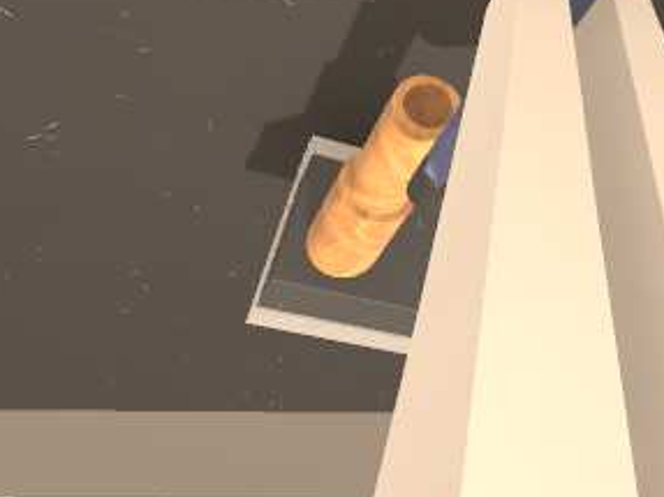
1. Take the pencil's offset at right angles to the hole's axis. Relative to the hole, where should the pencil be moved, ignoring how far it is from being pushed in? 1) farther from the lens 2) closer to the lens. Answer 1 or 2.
1

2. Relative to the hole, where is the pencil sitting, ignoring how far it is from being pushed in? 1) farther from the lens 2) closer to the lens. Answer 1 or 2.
2
